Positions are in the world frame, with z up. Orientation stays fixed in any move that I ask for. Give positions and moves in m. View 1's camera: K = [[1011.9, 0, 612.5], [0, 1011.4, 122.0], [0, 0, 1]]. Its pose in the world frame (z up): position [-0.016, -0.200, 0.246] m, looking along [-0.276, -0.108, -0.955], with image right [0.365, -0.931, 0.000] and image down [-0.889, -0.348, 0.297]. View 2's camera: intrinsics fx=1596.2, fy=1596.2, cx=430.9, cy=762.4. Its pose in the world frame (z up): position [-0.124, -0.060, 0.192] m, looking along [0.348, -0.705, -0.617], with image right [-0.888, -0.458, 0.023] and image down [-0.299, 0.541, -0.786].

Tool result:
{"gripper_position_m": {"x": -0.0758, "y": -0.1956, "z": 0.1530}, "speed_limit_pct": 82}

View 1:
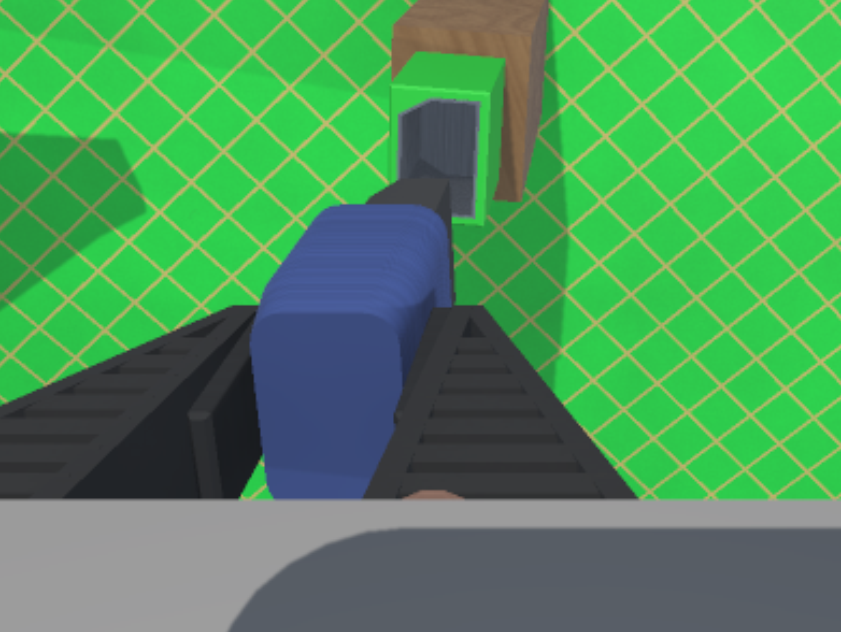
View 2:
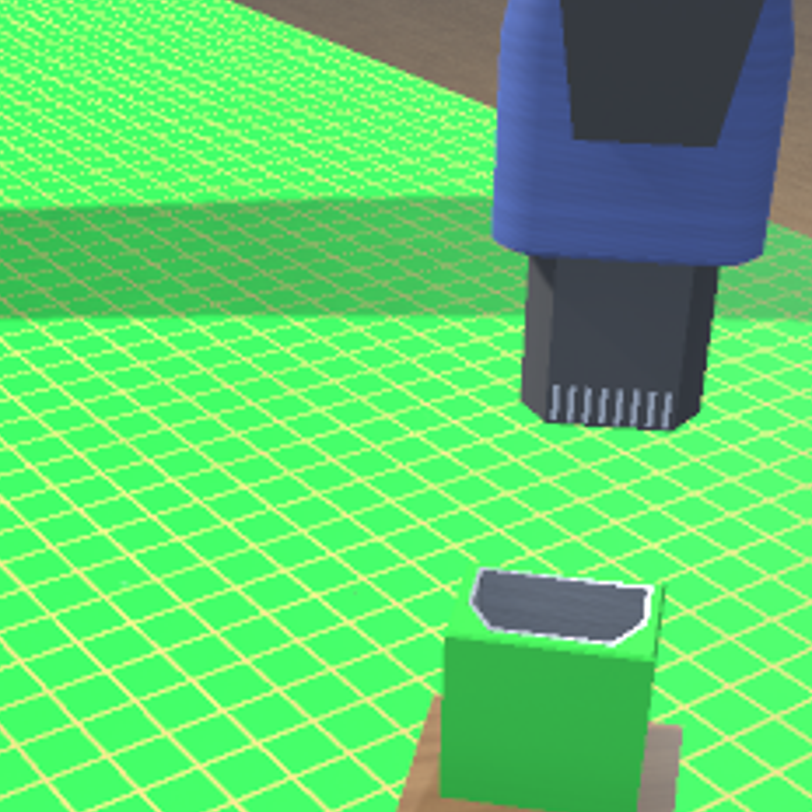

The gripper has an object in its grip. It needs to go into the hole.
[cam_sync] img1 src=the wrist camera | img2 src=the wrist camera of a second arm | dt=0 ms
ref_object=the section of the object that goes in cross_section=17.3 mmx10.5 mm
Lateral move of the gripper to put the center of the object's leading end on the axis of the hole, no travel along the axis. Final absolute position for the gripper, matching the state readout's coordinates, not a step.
{"x": -0.0729, "y": -0.1940, "z": 0.1530}
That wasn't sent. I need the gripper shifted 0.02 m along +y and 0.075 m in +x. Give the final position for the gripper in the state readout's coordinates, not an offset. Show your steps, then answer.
Now at {"x": -0.0758, "y": -0.1956, "z": 0.1530}
Move by {"x": 0.0750, "y": 0.0200, "z": 0.0000}
x: -0.0758 + 0.0750 = -0.0008
y: -0.1956 + 0.0200 = -0.1756
z: 0.1530 + 0.0000 = 0.1530
=> {"x": -0.0008, "y": -0.1756, "z": 0.1530}
